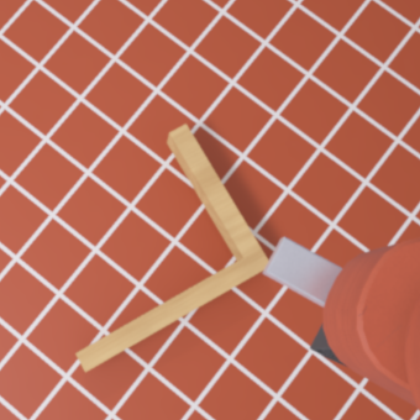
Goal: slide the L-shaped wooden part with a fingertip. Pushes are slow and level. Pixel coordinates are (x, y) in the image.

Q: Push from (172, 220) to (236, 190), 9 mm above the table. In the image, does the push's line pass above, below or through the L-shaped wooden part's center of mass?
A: Above it

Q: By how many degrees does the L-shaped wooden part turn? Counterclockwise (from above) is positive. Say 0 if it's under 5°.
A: -12
